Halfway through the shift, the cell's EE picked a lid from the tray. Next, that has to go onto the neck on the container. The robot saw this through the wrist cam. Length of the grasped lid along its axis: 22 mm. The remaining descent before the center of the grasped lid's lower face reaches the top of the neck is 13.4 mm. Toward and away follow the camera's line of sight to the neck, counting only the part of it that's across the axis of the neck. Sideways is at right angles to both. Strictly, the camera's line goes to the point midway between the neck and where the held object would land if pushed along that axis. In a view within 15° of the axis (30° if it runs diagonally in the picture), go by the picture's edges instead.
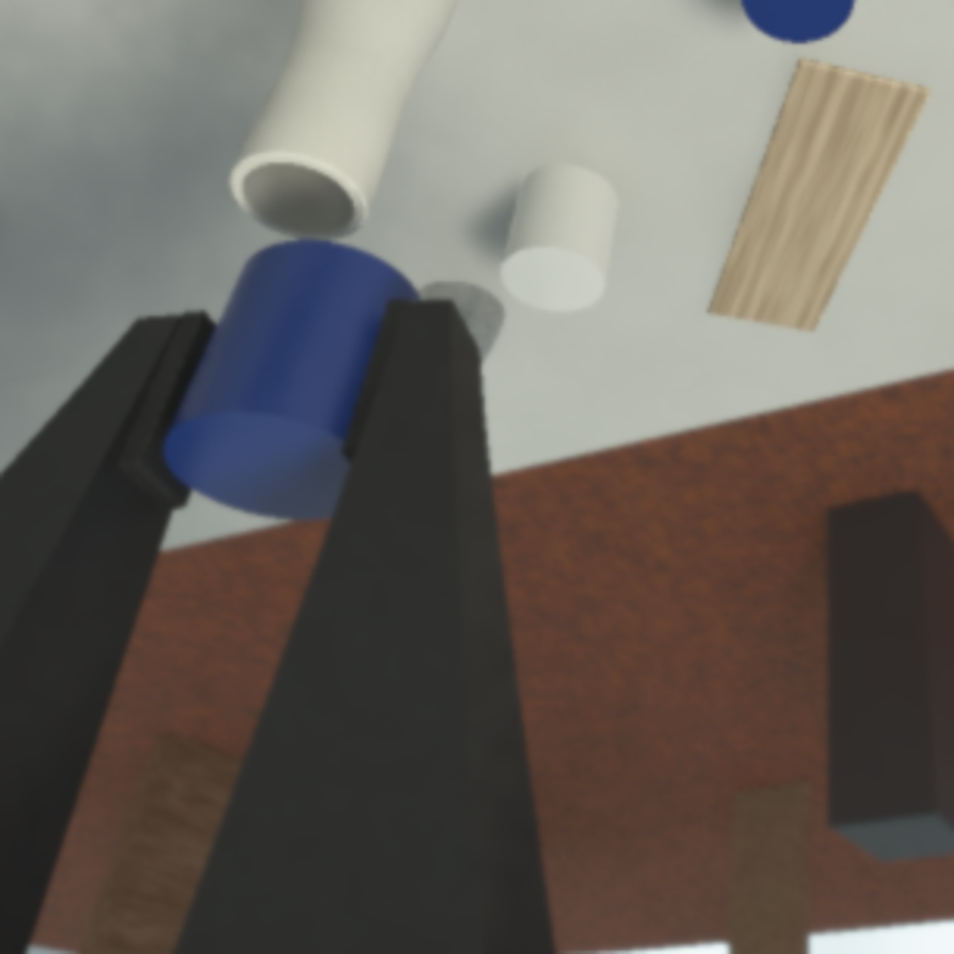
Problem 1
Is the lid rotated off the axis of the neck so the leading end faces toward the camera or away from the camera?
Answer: away

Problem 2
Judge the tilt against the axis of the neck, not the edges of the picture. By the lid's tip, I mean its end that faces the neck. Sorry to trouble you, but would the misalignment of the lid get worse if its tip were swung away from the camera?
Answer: Yes

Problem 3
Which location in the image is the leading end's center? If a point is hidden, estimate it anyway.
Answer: (334, 297)

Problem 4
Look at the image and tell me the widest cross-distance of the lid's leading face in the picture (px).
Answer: 187 px

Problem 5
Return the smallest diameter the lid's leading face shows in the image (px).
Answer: 107 px

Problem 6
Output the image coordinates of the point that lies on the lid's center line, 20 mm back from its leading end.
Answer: (277, 454)

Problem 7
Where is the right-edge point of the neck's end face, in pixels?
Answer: (365, 221)

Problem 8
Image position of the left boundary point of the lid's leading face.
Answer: (242, 269)

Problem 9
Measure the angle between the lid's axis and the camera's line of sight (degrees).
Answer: 52°

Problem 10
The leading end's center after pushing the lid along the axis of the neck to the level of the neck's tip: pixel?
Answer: (366, 206)
